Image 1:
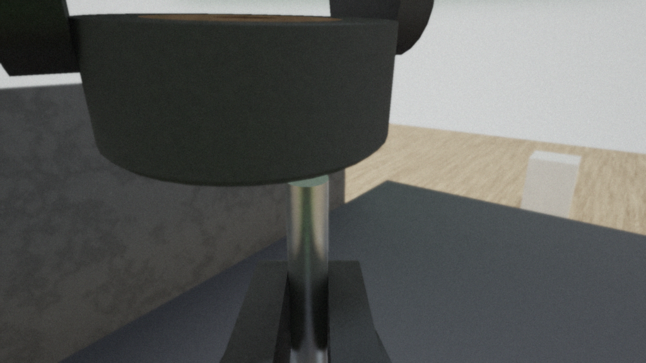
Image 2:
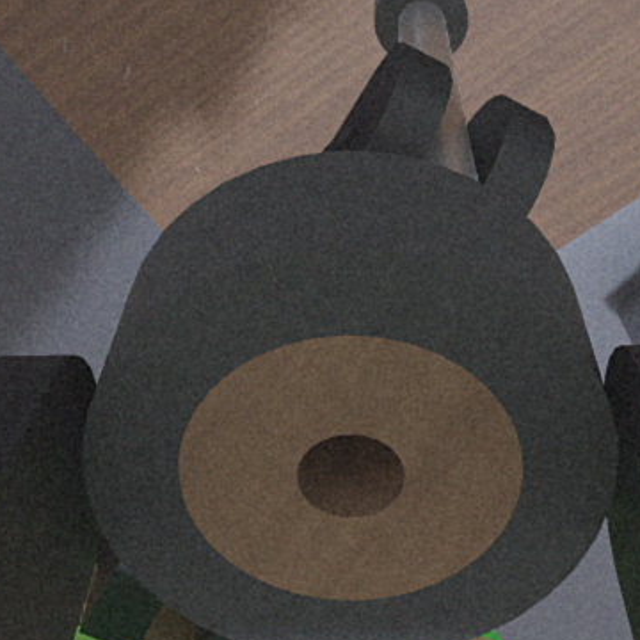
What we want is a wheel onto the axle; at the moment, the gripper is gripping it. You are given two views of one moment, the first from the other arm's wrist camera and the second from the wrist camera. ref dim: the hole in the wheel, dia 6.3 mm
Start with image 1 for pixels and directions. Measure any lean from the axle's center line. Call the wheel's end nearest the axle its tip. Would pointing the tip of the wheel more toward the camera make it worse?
No
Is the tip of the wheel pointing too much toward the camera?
No
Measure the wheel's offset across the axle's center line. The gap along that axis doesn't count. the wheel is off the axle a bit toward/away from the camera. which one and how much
toward, 4.0 mm
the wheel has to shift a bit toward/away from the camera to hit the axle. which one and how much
away, 4.0 mm
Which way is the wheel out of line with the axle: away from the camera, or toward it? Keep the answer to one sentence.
It is out of line toward the camera.
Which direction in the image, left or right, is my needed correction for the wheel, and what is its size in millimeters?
Right, 6.6 mm
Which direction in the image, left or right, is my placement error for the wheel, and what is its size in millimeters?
Left, 6.6 mm
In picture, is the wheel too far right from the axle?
No
